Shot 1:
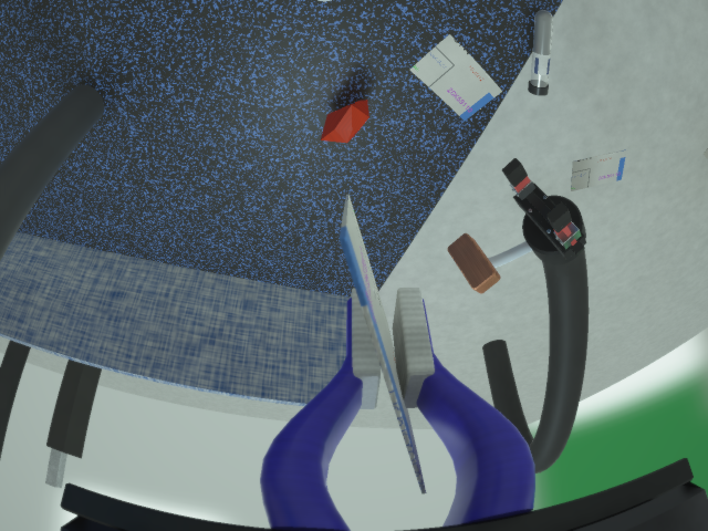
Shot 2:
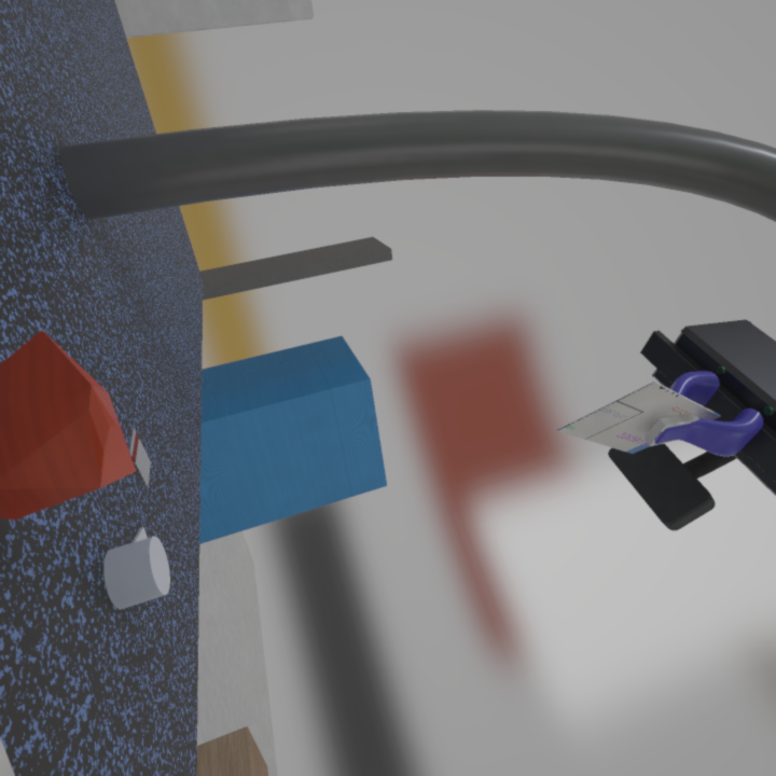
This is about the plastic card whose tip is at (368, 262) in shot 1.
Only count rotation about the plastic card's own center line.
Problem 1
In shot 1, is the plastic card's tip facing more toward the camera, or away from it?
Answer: away
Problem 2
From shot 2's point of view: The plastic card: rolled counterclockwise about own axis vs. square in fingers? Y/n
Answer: no
